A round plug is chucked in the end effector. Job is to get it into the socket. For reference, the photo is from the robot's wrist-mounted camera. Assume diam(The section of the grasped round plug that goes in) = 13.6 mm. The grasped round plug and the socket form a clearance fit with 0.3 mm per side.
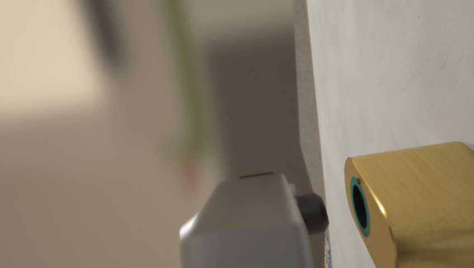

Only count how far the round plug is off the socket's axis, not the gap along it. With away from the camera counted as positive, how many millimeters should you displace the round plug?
-4.8 mm

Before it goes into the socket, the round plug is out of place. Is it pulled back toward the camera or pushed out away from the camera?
Pushed out

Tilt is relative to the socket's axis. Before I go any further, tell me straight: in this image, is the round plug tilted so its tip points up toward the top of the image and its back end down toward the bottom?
Yes

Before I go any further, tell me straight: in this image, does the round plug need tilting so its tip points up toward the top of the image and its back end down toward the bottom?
No

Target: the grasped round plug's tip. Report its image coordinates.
(324, 210)

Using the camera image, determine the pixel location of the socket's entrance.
(359, 206)

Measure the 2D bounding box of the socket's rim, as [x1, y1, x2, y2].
[352, 184, 367, 228]

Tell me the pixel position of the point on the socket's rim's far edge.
(354, 207)

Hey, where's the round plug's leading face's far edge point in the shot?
(323, 210)

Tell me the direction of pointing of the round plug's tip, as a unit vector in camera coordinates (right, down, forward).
[0.96, -0.26, -0.08]

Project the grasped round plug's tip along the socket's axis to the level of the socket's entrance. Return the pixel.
(355, 205)

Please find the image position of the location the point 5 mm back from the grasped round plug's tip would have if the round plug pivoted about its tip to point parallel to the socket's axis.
(309, 212)
